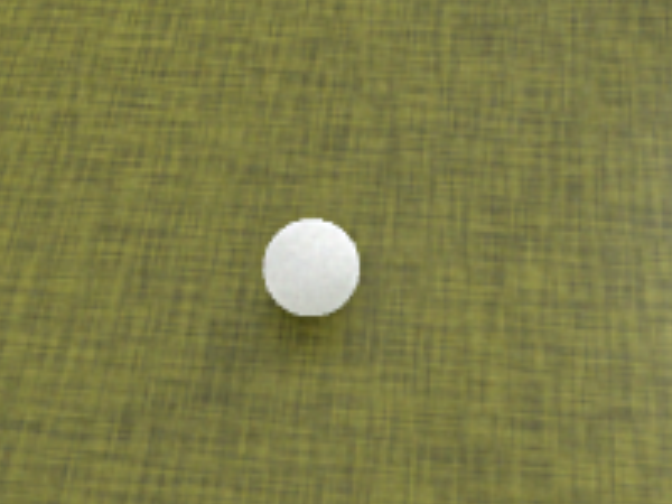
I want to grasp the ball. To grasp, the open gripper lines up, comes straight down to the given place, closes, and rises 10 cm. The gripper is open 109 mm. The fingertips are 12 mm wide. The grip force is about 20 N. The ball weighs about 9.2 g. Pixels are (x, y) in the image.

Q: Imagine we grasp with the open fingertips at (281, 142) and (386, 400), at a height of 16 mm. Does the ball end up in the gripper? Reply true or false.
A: true
